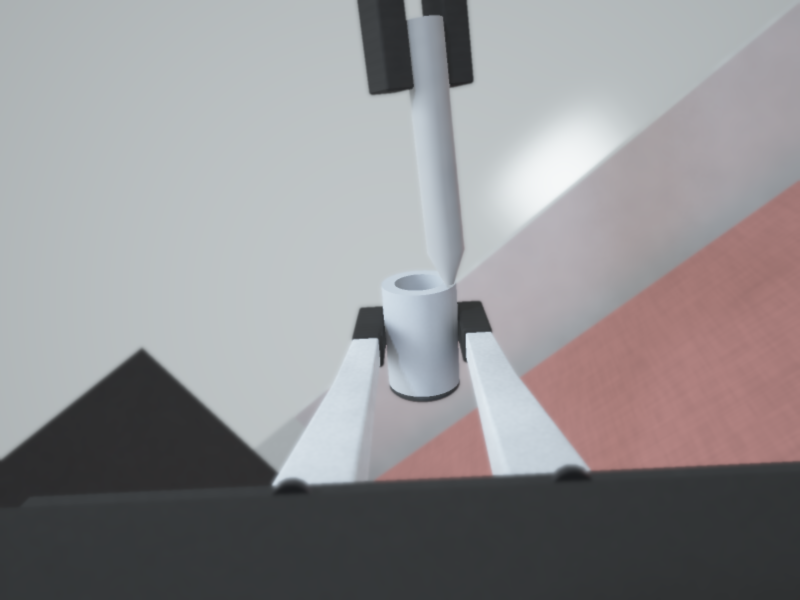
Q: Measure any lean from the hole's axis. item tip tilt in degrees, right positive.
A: 3

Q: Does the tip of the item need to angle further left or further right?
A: Further left

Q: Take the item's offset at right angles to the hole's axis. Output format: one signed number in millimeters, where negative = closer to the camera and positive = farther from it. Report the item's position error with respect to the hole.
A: -6.0

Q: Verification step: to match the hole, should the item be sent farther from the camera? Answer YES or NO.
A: YES

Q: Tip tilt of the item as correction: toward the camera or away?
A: As correction, the tip should be tilted 5° away from the camera.

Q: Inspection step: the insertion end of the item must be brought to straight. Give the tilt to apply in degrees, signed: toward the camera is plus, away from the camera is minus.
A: -5°

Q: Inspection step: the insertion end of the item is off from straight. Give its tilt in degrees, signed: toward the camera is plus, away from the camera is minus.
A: 5°

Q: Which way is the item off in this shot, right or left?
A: It's off to the right.
